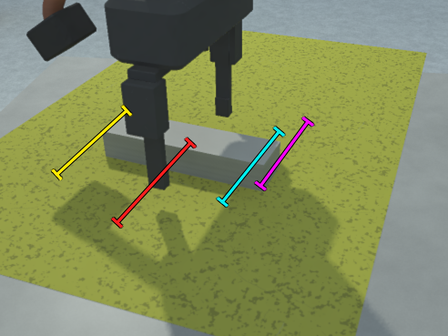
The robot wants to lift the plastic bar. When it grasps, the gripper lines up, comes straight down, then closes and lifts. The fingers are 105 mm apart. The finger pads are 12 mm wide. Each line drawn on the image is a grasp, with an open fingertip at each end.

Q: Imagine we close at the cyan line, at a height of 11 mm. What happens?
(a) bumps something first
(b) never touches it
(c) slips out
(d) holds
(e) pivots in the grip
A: d
